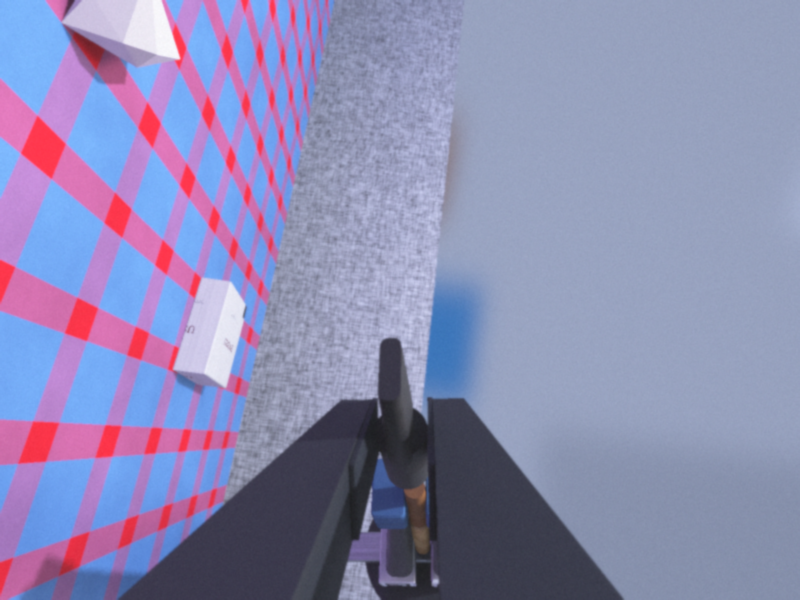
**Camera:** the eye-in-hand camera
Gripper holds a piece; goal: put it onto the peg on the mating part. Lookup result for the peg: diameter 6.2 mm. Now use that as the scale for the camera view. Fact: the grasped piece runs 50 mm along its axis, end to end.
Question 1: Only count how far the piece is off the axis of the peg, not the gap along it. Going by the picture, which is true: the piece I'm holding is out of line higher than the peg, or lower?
lower
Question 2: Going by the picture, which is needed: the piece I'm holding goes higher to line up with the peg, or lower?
higher
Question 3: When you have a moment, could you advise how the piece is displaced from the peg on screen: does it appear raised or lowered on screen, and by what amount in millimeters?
Lowered, 1.6 mm
